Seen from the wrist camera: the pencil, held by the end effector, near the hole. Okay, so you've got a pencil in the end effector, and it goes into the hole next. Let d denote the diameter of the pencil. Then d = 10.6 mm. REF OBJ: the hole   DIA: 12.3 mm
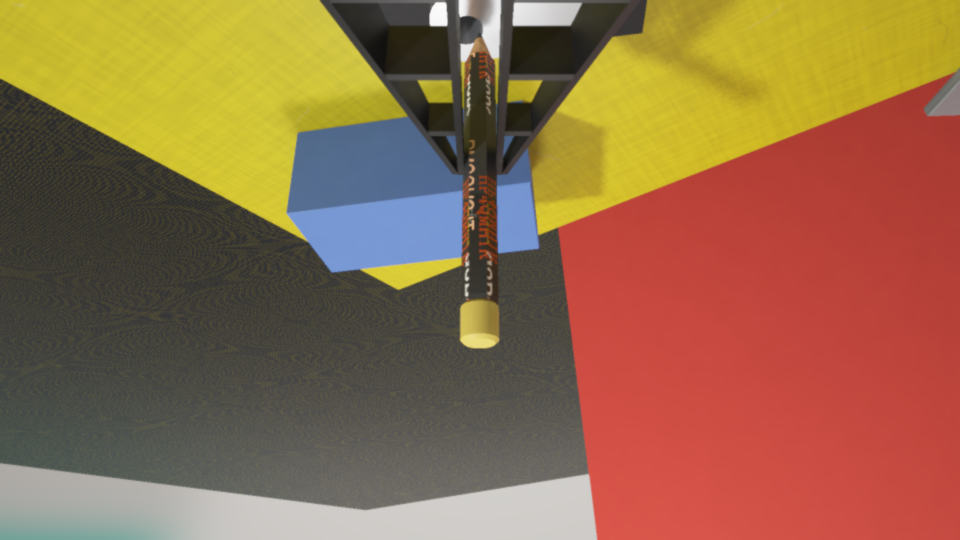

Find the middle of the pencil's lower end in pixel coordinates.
(479, 34)
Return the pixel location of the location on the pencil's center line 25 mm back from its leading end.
(479, 89)
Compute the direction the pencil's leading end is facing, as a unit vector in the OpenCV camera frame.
[0.00, -0.91, 0.43]
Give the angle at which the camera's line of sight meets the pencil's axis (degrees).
43
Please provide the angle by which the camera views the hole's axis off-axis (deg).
39
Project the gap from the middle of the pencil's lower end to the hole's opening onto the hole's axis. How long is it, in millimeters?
2 mm
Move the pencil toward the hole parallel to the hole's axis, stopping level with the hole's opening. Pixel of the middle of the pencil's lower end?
(479, 30)
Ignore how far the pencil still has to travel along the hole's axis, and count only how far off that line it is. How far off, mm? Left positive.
-5 mm
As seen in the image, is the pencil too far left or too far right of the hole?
Too far right
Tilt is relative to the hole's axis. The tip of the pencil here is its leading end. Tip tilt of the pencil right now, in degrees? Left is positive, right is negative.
-2°
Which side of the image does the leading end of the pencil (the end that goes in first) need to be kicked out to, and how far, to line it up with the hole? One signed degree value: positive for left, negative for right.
2°
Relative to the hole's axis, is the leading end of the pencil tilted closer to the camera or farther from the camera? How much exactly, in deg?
4° closer
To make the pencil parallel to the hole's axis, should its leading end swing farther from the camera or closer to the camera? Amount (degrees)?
4° farther
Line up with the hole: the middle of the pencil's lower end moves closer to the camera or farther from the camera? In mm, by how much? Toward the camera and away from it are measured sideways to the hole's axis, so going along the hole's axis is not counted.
0 mm
